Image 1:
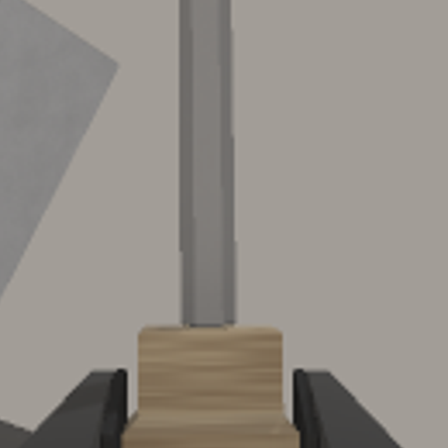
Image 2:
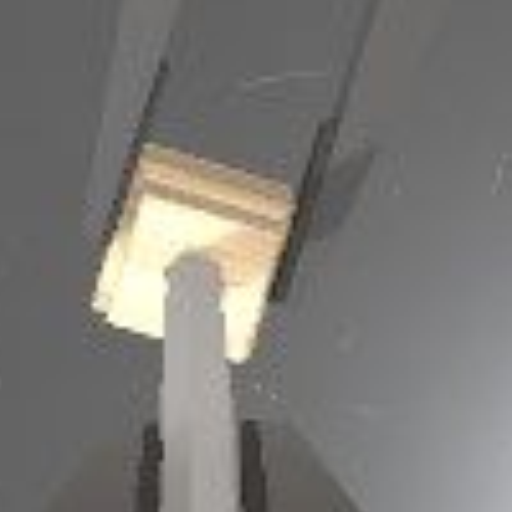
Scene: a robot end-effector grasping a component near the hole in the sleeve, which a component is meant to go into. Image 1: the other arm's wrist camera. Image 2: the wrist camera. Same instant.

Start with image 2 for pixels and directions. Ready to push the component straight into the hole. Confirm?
Yes. It's lined up and straight, so slide it straight in.
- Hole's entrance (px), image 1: (208, 327)
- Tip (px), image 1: (208, 325)
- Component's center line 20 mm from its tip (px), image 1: (206, 143)
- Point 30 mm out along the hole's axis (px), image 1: (206, 57)
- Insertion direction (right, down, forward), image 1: [0.01, 0.97, -0.24]
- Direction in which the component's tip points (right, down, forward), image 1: [0.01, 0.97, -0.23]
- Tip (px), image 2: (193, 281)
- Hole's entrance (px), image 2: (194, 279)
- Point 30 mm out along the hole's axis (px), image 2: (194, 358)
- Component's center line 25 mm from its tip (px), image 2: (195, 345)
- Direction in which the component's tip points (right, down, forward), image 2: [-0.01, -0.01, 1.00]
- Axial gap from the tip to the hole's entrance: 0.2 mm
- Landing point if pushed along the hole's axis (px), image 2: (193, 281)
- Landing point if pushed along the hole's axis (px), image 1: (208, 327)
